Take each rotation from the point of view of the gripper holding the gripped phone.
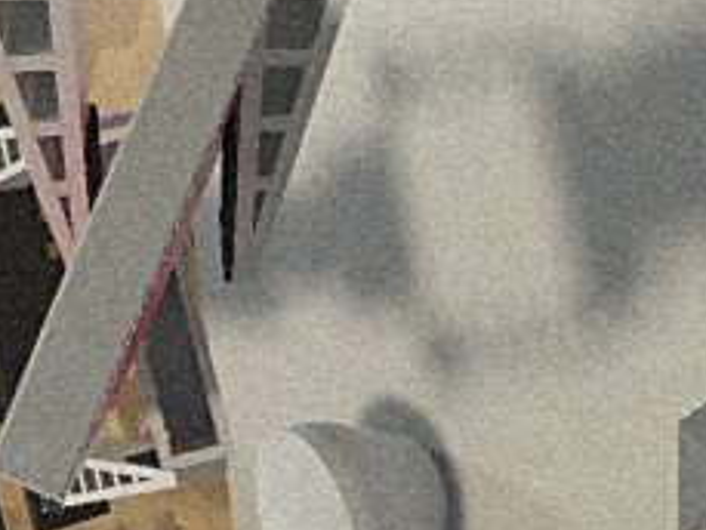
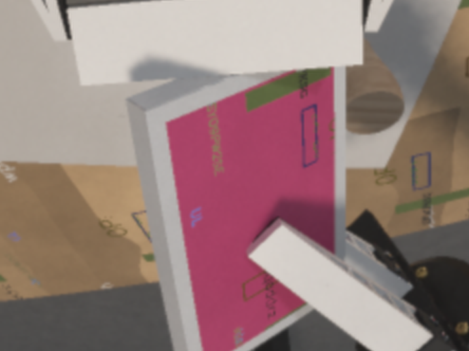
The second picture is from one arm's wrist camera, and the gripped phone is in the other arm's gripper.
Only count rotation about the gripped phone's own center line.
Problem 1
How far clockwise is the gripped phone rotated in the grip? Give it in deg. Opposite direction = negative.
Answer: +24
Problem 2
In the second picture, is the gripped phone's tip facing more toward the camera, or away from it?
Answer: Toward
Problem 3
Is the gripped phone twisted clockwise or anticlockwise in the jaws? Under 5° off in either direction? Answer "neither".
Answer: Clockwise
